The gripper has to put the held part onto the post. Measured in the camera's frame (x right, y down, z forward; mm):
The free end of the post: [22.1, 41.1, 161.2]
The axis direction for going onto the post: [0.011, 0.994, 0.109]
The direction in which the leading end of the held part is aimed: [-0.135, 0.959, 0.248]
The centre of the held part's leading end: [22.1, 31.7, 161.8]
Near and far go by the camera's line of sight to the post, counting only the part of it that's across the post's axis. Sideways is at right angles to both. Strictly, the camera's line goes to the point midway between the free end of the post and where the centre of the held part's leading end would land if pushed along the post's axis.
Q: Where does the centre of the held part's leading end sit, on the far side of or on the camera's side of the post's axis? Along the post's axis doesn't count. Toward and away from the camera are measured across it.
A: far side

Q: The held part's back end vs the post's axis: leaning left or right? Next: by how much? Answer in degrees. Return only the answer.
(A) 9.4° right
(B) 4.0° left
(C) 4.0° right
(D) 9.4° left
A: A

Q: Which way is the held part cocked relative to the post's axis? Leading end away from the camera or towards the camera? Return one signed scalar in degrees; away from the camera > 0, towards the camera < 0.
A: 7.1
